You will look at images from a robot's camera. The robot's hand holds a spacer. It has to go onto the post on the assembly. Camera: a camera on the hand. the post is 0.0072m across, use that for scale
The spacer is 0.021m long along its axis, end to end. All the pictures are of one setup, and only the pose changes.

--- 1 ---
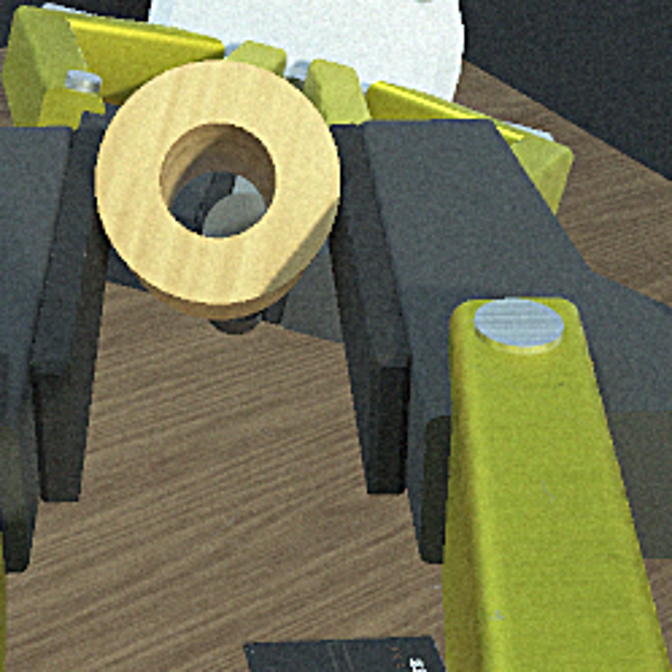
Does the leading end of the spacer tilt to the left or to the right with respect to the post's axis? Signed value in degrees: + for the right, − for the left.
0
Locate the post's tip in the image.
(244, 234)

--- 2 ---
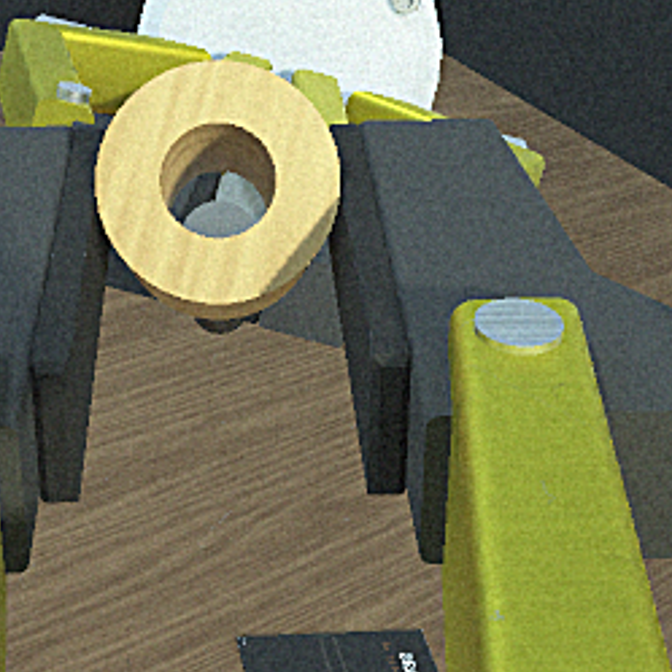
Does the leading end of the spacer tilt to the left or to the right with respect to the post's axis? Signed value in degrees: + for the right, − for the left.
0
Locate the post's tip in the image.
(219, 239)

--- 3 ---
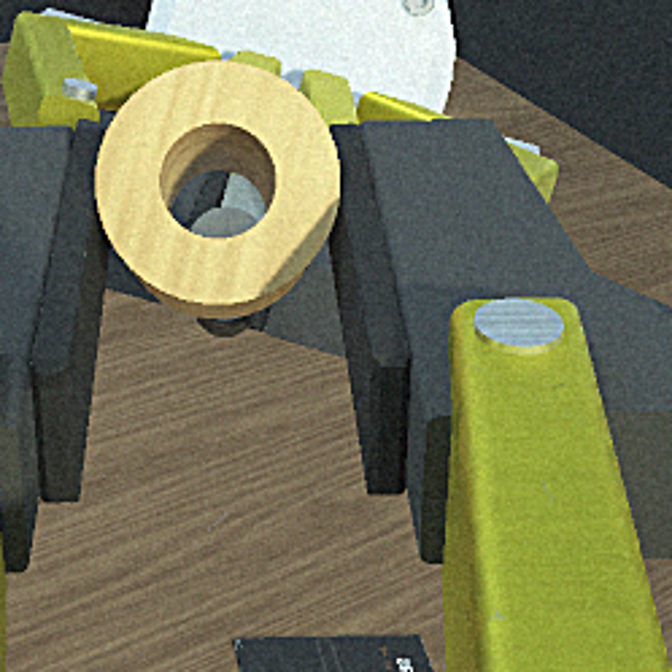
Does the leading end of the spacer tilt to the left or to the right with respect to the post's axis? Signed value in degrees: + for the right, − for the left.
0
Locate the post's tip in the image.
(227, 247)

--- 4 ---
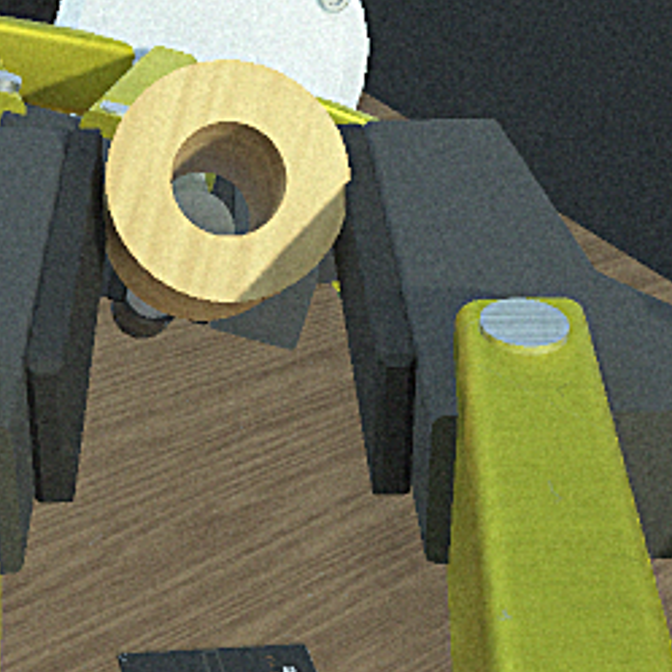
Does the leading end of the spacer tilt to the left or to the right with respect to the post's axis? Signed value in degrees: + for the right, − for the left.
0
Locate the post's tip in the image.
(193, 231)

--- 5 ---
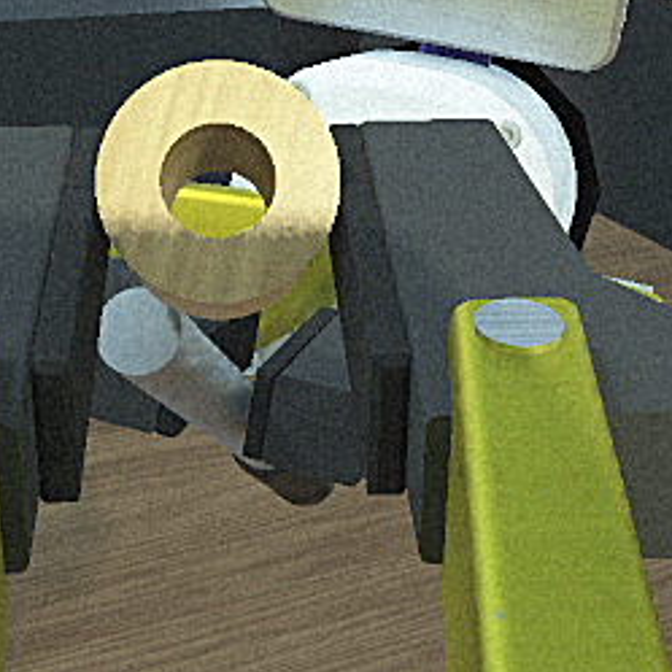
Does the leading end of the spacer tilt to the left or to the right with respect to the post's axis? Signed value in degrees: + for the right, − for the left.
-11
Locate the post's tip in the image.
(138, 330)

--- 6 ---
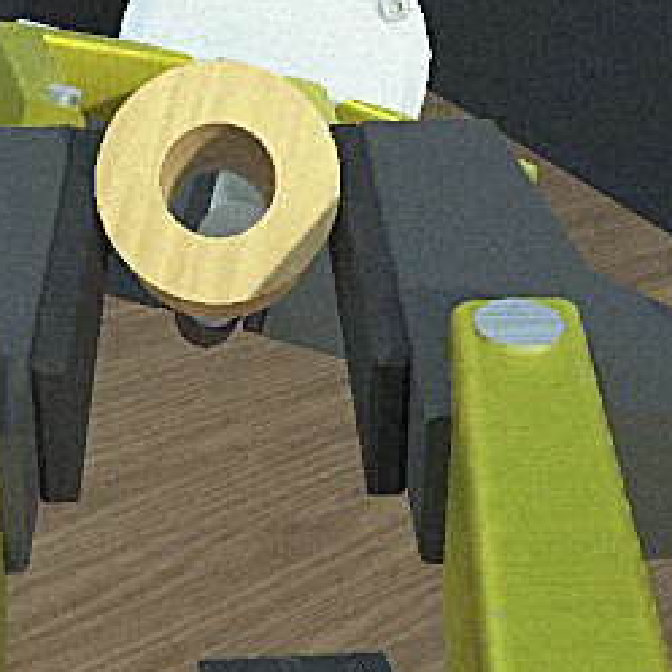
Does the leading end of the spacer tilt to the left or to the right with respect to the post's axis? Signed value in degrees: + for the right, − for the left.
2
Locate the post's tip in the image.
(237, 242)

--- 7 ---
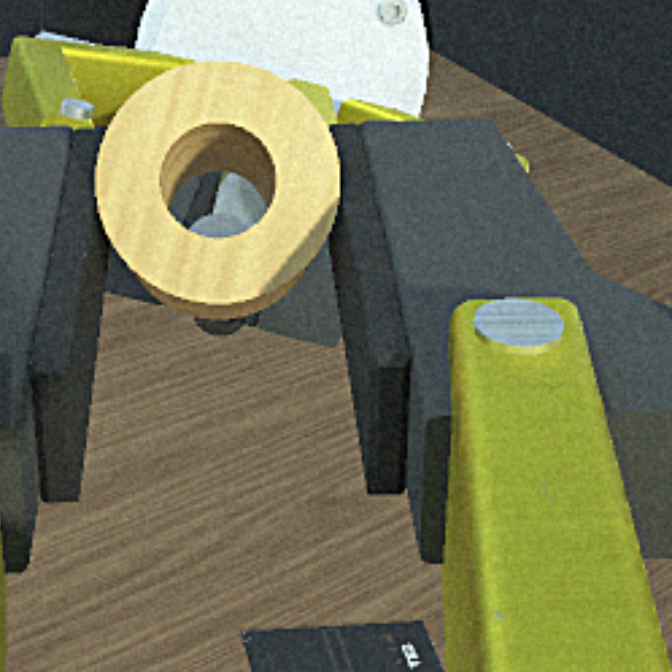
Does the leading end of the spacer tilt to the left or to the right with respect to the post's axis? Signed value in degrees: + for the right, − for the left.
0
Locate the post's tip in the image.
(219, 249)

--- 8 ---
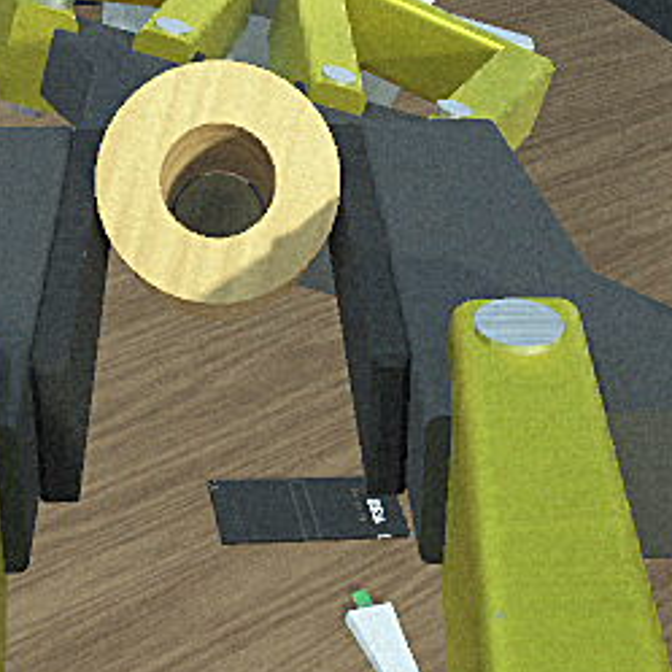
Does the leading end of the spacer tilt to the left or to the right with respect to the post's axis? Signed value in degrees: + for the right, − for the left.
1
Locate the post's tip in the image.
(217, 216)
